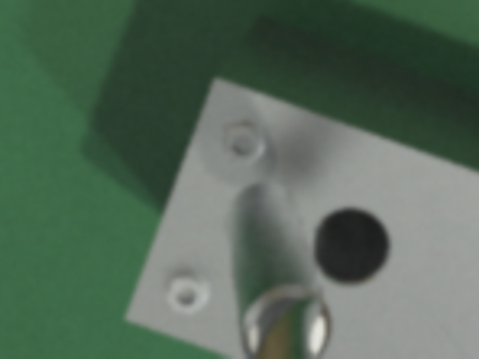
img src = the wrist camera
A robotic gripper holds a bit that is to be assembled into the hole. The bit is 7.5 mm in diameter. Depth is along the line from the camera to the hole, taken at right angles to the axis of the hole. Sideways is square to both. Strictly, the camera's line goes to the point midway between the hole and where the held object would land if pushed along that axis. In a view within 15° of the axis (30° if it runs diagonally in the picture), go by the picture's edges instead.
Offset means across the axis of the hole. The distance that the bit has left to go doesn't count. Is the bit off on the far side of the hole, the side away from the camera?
No
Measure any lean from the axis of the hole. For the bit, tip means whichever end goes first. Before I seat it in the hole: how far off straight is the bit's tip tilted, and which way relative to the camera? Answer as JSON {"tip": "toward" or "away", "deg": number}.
{"tip": "away", "deg": 15}
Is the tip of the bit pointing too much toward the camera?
No
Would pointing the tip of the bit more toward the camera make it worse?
No
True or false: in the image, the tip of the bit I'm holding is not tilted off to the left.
False
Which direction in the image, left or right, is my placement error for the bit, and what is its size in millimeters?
Left, 10.0 mm
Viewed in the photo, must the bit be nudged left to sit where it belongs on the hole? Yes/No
No
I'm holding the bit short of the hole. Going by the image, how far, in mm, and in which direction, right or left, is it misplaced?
10.0 mm, left
